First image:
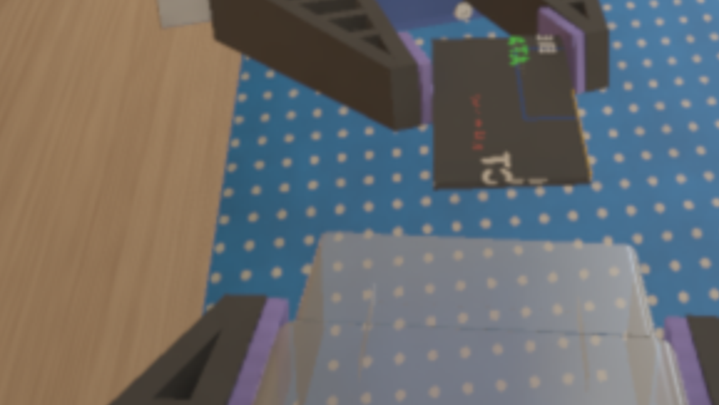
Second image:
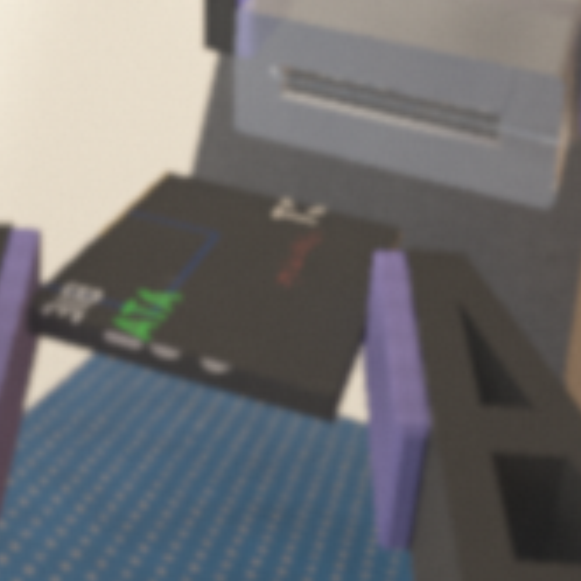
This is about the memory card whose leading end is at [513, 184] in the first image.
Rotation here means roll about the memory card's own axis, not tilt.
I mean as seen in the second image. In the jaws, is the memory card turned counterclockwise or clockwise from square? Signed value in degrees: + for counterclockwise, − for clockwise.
-4
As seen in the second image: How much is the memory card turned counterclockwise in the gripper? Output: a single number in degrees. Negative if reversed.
-4
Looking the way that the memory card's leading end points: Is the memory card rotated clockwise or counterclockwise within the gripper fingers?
clockwise
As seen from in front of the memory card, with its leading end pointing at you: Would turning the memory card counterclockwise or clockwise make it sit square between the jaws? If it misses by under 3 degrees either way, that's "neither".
clockwise
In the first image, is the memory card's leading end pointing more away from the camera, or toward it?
toward
